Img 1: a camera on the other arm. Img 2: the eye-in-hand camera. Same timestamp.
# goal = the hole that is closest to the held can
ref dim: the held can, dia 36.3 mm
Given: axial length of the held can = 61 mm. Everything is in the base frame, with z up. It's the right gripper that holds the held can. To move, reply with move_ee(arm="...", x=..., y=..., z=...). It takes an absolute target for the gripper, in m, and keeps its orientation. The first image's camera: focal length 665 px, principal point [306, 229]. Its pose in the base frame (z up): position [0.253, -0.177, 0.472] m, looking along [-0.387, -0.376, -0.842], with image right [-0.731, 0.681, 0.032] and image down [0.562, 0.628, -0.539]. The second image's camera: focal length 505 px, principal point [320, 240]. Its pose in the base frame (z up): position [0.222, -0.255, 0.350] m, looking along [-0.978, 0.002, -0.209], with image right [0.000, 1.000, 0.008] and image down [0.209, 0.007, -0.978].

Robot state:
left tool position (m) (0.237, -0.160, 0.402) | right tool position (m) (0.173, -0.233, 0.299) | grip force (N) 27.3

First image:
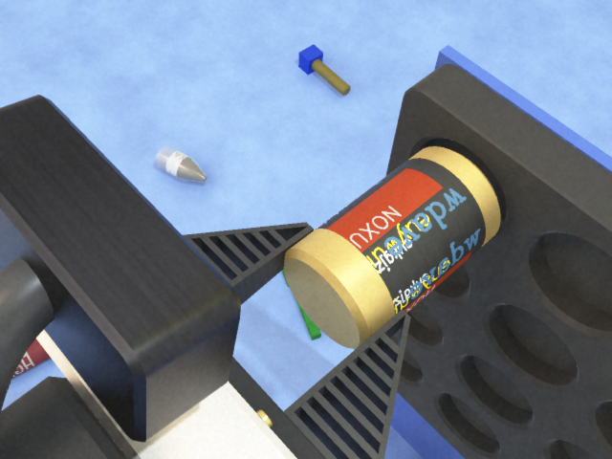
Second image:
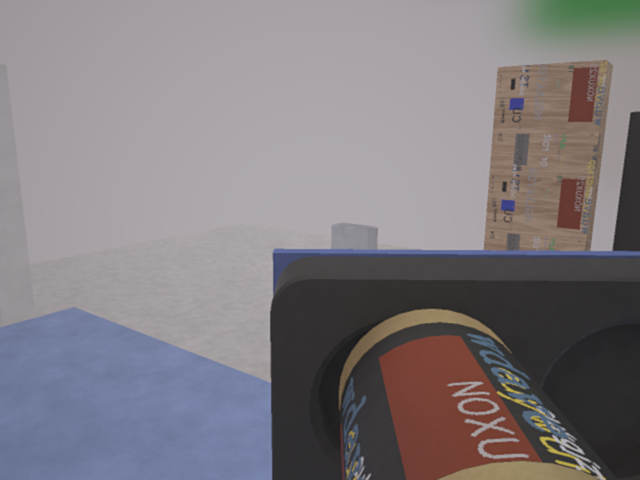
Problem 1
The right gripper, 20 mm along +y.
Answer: move_ee(arm="right", x=0.173, y=-0.213, z=0.299)
